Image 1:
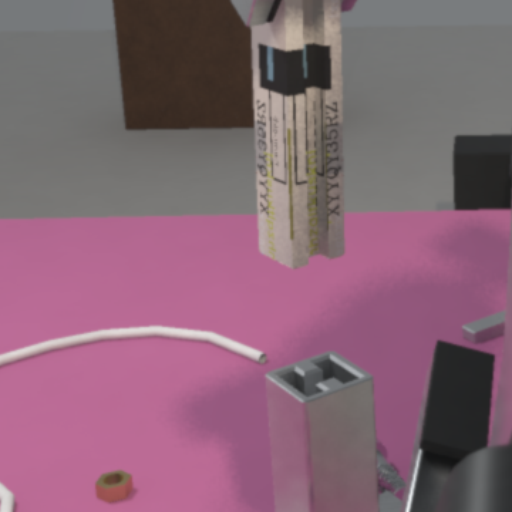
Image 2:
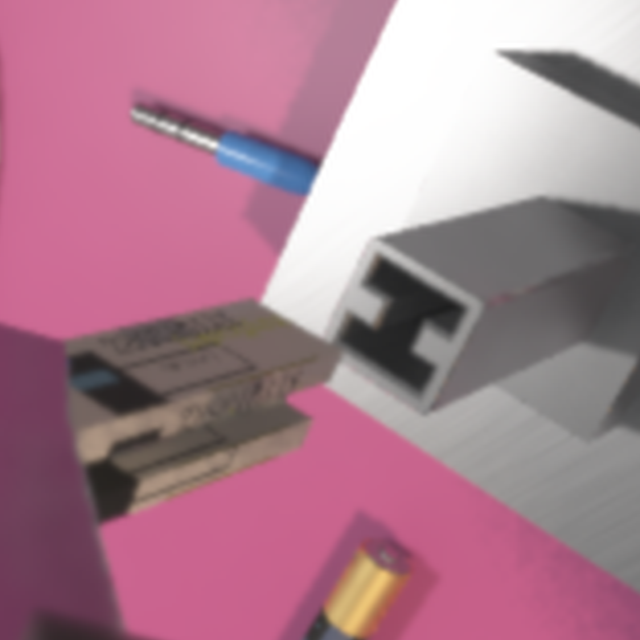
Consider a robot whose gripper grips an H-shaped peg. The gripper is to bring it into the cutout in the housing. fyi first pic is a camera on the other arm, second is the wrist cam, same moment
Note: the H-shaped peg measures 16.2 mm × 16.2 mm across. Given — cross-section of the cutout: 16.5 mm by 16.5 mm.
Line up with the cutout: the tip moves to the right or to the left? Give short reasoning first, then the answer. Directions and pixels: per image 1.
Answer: Tip at x=302, y=255, cutout at x=319, y=374
Gap along the axis ≈ 35.4 mm
Pushed straight in, it lands at x=309, y=375
Its miss has a component of 9.7 px to the left
Scale that way ≈ 3.7 px/mm
Offset = 9.7 / 3.7 = 2.6 mm
Answer: Right
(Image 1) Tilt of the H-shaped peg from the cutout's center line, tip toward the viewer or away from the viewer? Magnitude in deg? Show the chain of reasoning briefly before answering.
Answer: If it were straight, the H-shaped peg would be seen about 69° from end-on
It's seen about 70° from end-on
Its back end leans 70 - 69 = 1° away from the viewer, so its tip points toward the viewer
Answer: 1 degree toward
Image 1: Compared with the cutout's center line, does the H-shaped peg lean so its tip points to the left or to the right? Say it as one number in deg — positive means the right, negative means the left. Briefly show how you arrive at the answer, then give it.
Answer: Tip at x=302, y=255
50 mm back along its center line: x=297, y=72
If it were straight, that would be at x=290, y=73
The difference has a component of 6.5 px to the right
At about 3.96 px/mm, that's 6.5 / 3.96 = 1.6 mm
Its back end leans asin(1.6 / 50) = 2° that way, so its tip points to the left
Answer: -2
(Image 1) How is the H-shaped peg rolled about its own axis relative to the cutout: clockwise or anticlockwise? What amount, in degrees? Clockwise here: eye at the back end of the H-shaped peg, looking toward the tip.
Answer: 3 degrees anticlockwise
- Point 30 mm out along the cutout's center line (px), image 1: x=313, y=273
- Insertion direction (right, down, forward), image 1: [0.01, 0.96, 0.27]
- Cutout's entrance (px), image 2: x=398, y=325
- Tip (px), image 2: x=278, y=371
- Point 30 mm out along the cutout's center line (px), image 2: x=309, y=357
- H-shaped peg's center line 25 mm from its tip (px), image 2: x=189, y=398
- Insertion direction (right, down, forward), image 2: [0.61, -0.14, 0.78]
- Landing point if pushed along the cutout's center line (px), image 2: x=386, y=333
